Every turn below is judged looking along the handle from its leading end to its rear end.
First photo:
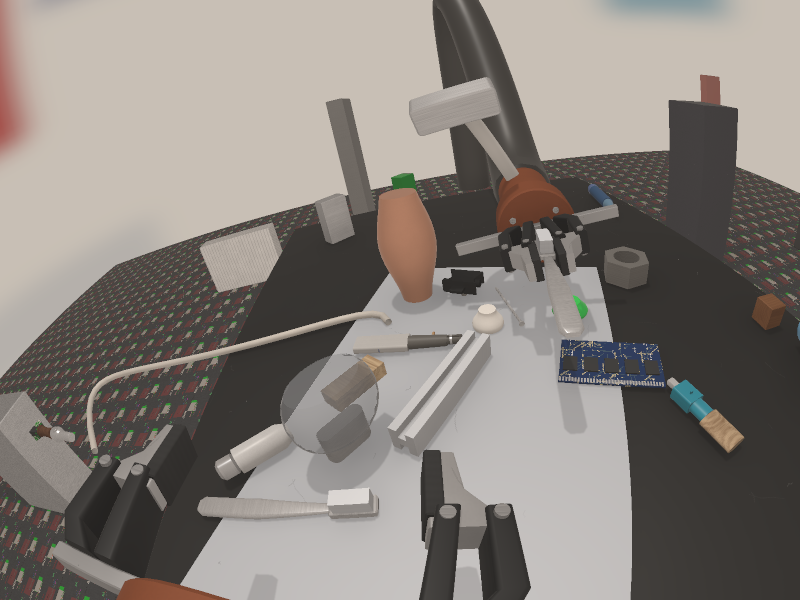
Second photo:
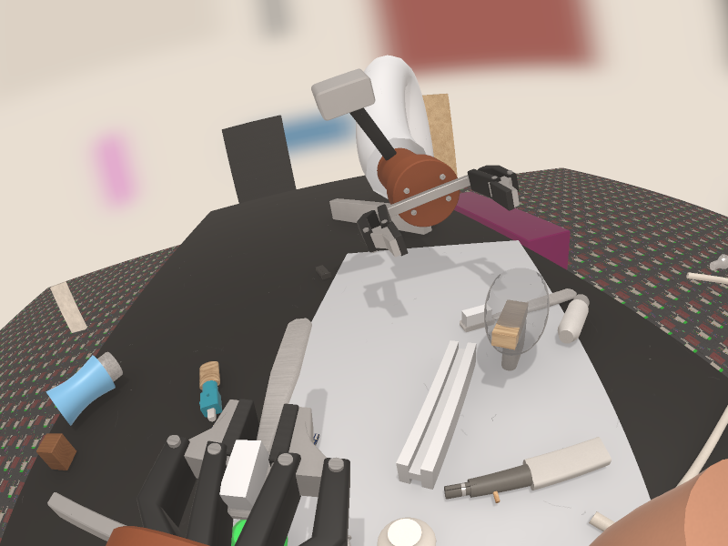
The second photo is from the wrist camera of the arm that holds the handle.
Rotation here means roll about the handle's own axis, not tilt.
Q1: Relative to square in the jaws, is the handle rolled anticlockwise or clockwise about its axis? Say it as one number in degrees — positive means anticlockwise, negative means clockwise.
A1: -10
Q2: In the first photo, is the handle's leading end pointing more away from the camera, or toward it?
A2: toward
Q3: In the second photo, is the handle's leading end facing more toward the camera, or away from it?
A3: away
